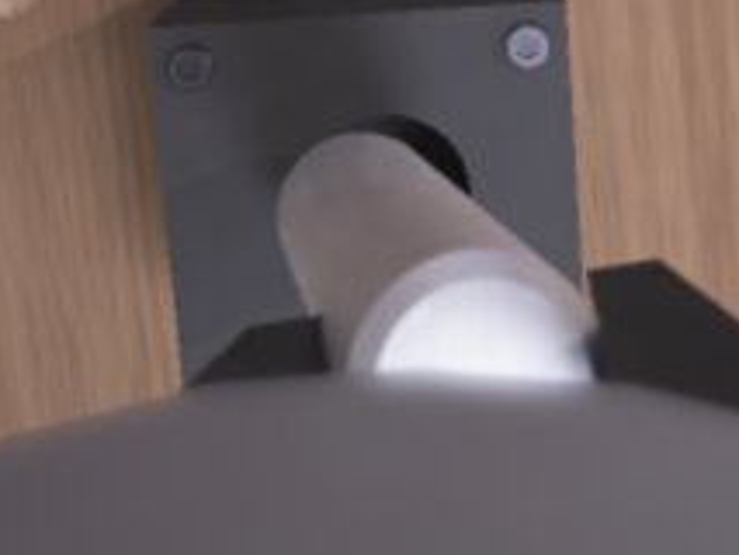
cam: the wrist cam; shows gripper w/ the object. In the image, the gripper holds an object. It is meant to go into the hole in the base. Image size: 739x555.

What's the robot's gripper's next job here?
Swing the object's rear end 8 deg to the left and 9 deg further from the camera, pivoting on its tip. Move the object 4 mm to the right. Then push it straight in.
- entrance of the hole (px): [390, 193]
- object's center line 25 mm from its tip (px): [381, 244]
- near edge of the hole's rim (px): [406, 116]
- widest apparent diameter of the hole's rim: 161 px
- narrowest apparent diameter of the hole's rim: 155 px
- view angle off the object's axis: 10 deg
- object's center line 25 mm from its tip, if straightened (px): [344, 273]
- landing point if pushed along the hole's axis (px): [364, 185]
